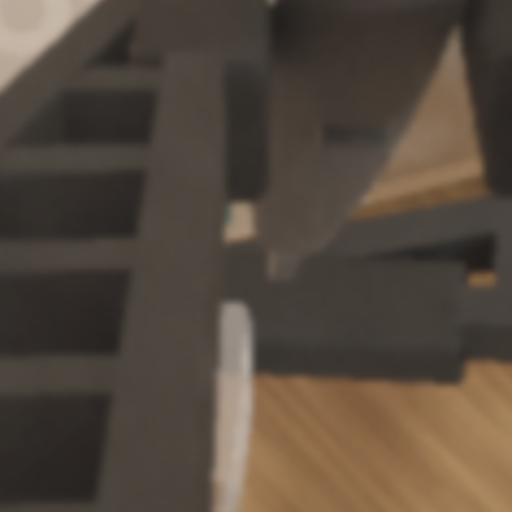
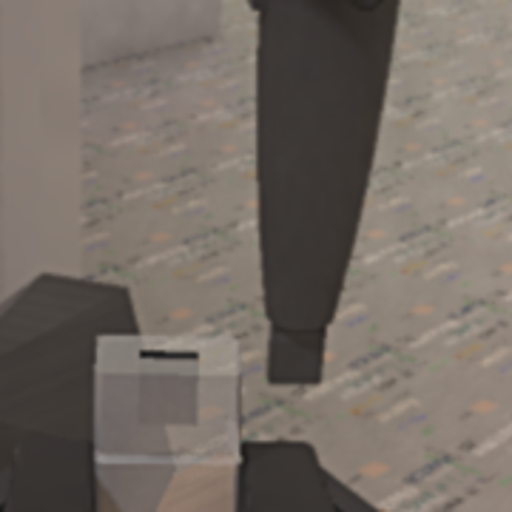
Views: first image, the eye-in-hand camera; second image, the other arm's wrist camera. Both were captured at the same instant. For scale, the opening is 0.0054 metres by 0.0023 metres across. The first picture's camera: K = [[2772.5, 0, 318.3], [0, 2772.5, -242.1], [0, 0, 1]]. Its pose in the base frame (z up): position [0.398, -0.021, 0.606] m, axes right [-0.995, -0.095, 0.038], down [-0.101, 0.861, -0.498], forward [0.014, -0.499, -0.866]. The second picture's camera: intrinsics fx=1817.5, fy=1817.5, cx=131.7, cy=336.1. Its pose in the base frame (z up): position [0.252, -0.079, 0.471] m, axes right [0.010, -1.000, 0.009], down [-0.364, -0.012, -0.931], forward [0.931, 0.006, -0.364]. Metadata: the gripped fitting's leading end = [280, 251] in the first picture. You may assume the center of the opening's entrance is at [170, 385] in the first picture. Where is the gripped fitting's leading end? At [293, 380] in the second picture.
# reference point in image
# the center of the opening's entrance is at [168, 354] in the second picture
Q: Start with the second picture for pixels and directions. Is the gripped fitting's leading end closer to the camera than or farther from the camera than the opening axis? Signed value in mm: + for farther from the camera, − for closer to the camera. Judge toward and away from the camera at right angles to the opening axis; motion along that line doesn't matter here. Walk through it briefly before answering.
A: The second picture: tip at [293, 380], opening at [168, 354]
The first picture: tip at [280, 251], opening at [170, 385]
Let g be the gap along the axis, d the offset away from the second picture's camera, and s the offset to the right in the second picture
s ≈ 11.2 mm
In the second picture it looks -2.1 mm out along the axis: 0.94 g + 0.35 d - 0.01 s = -2.1
In the first picture it looks 9.2 mm across the axis (right is positive): -0.96 d + 0.28 s = 9.2
Solving: g = 0.2 mm, d = -6.3 mm
=> -6.3

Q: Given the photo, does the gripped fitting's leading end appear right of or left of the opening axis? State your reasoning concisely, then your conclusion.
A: Tip at [293, 380], opening at [168, 354]
Gap along the axis ≈ 0.3 mm
Pushed straight in, it lands at [293, 383]
Its miss has a component of 124.9 px right
Scale that way ≈ 11.13 px/mm
Offset = 124.9 / 11.13 = 11.2 mm
=> Right

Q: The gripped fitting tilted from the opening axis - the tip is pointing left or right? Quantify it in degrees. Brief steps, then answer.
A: Tip at [293, 380]
30 mm back along its center line: [323, 53]
If it were straight, that would be at [308, 42]
The difference has a component of 14.5 px right
At about 12.3 px/mm, that's 14.5 / 12.3 = 1.2 mm
Its rear end leans asin(1.2 / 30) = 2° that way, so its tip points left
=> Left, 2 degrees

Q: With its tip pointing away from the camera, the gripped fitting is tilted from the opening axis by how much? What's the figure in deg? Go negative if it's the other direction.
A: 7

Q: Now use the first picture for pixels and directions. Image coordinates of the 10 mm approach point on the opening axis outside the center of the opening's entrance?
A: [165, 341]

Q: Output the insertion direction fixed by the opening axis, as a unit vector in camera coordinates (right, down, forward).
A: [-0.01, 0.50, 0.86]

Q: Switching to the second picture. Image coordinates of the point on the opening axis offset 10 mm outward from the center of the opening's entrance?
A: [170, 250]

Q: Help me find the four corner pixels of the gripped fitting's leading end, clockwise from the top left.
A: [264, 376], [318, 376], [321, 385], [267, 385]

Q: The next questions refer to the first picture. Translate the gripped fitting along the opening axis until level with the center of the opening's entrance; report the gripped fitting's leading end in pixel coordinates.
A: [280, 252]

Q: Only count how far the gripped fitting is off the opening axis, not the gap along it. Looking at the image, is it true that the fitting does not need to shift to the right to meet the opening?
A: Yes

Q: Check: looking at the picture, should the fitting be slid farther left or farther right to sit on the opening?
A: Farther left
